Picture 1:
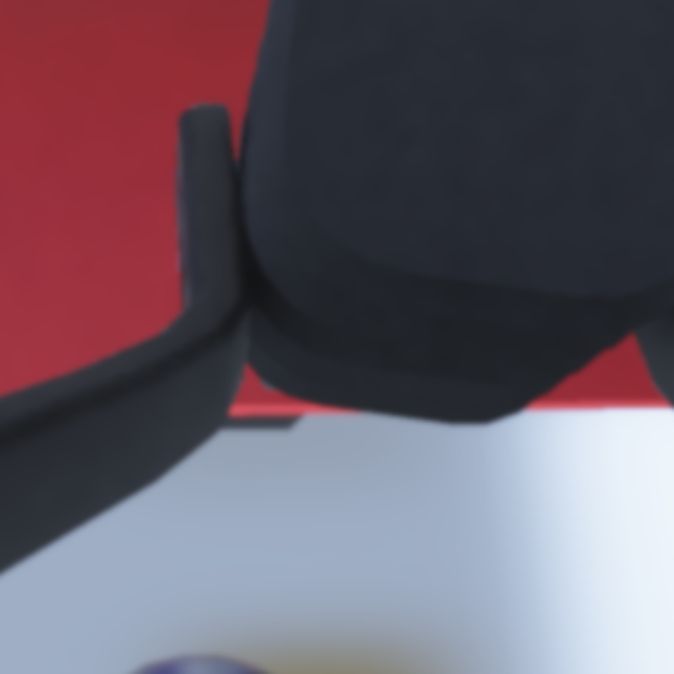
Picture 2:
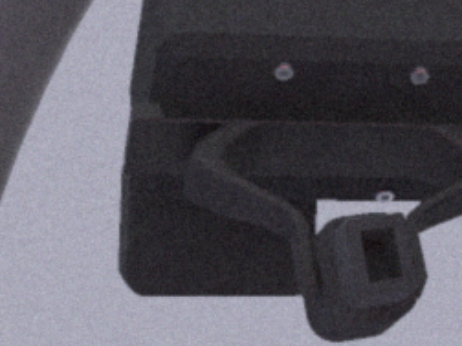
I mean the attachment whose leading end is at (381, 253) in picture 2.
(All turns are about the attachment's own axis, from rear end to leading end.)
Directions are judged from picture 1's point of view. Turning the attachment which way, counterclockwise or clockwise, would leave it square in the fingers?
counterclockwise
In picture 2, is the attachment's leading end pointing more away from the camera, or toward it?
toward
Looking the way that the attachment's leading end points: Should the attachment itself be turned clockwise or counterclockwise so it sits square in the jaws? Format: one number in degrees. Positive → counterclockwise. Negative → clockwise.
+8
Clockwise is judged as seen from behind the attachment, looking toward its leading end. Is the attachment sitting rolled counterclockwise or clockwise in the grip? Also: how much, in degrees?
clockwise, 8°
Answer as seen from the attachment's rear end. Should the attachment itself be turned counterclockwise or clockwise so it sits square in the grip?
counterclockwise
